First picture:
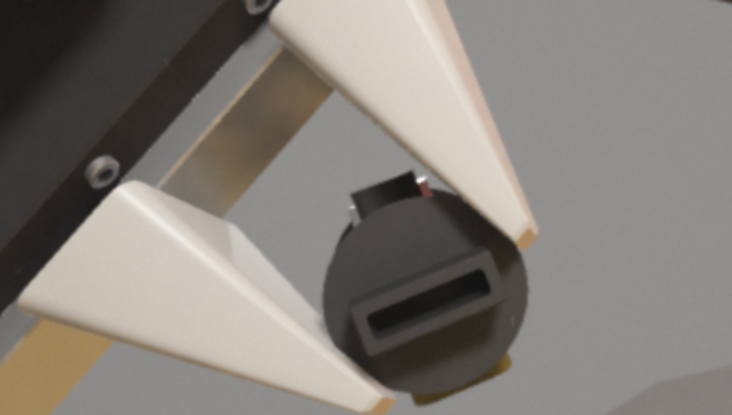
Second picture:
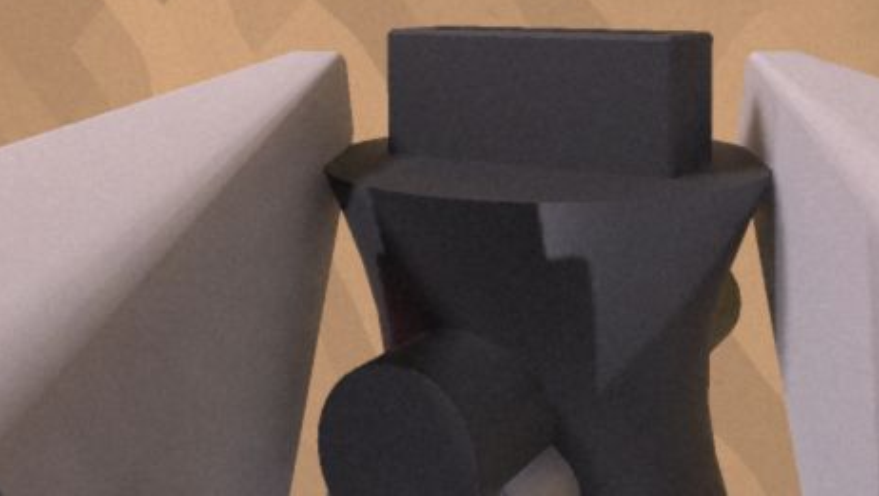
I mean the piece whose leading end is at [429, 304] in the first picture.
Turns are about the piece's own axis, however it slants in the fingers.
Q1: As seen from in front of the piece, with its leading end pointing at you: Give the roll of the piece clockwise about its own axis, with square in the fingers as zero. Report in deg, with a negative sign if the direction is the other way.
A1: 27

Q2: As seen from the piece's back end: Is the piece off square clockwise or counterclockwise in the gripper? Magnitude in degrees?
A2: Counterclockwise, 27°

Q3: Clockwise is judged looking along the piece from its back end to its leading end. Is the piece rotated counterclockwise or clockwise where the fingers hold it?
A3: Counterclockwise

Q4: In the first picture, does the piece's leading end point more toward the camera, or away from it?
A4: Toward
